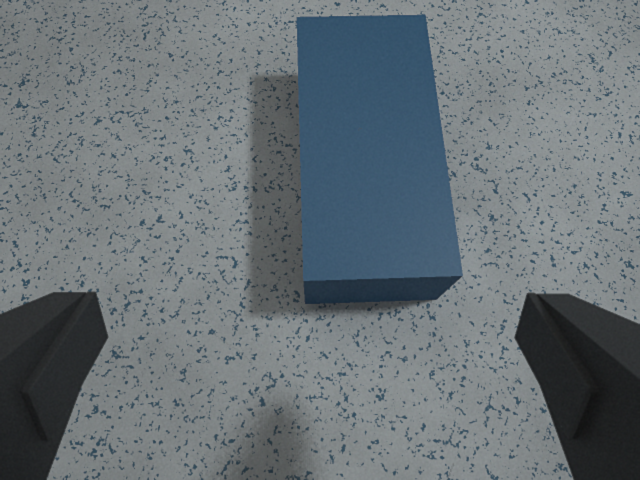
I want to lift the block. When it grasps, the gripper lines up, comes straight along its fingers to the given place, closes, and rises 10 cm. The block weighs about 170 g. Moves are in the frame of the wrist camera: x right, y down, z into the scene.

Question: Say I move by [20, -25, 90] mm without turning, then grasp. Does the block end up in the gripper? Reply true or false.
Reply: true

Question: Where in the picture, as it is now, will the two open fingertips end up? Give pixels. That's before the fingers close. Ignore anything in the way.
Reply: [263, 212] and [474, 213]
